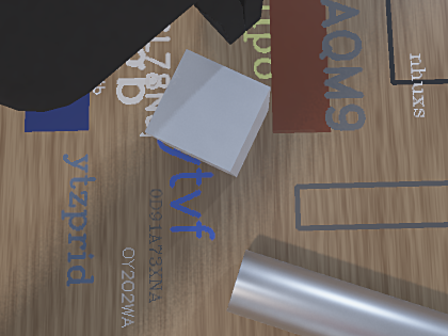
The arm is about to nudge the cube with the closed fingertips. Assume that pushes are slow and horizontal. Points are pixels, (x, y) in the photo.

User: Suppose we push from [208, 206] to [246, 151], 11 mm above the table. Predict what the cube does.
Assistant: It slides, and turns counterclockwise by about 45° (seen from above).
